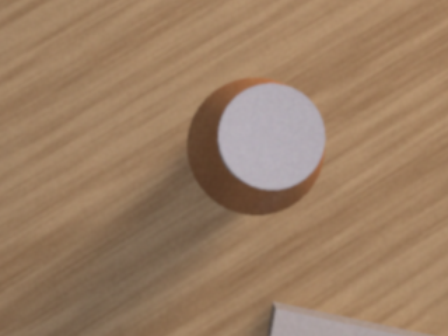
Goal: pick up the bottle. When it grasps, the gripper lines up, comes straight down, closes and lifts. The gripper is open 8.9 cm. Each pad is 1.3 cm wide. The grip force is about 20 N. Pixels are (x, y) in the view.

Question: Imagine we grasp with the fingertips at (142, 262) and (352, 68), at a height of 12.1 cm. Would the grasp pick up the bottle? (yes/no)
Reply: yes
